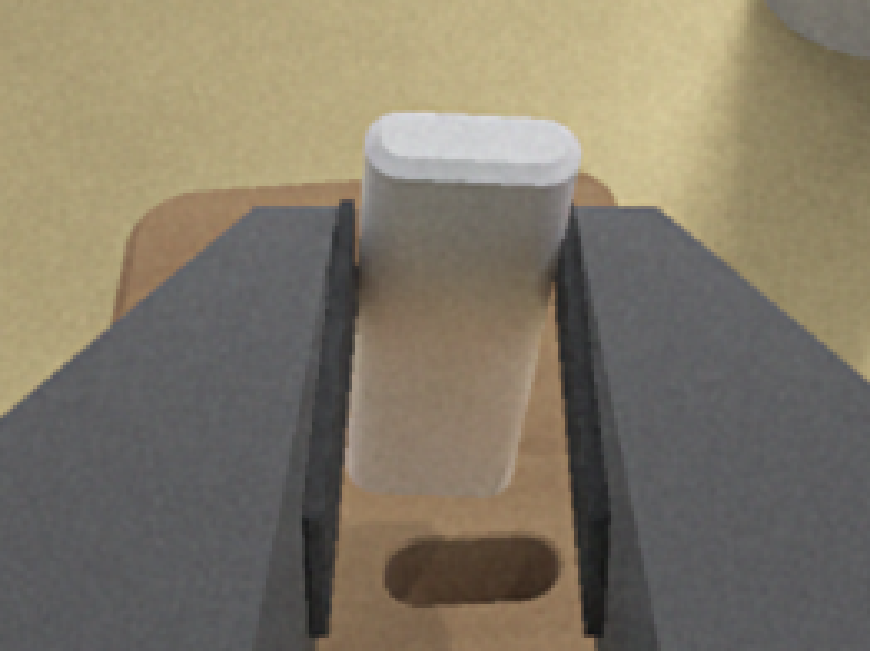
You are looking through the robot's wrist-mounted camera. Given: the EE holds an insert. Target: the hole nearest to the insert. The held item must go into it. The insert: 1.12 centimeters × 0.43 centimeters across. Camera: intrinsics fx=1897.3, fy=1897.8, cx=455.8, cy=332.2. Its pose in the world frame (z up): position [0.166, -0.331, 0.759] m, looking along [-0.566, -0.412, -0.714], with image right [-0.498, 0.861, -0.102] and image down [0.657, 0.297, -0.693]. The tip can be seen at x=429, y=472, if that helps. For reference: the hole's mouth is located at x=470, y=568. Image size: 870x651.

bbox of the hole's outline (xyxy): [383, 534, 558, 604]
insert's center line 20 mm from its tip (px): x=450, y=318
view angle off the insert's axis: 27°
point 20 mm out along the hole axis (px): x=440, y=380
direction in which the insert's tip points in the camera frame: [-0.07, 0.52, 0.85]
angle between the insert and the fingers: 62°
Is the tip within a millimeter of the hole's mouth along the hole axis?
no
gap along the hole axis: 10 mm
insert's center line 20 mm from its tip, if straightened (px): x=391, y=260
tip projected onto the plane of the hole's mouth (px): x=445, y=564
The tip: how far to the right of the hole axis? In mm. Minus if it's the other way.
-2
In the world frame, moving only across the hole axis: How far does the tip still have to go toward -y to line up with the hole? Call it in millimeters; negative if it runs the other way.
-2
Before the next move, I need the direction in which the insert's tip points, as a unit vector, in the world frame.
[-0.10, -0.26, -0.96]
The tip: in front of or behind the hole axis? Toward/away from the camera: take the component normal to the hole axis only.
behind
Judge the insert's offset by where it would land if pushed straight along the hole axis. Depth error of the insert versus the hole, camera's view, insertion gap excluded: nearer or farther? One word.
farther
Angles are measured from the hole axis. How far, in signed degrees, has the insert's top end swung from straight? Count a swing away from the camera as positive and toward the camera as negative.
-14°
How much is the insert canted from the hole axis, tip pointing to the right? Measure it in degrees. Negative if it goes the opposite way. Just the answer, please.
-8
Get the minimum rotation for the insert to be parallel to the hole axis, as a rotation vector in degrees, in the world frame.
[15, -6, 0]
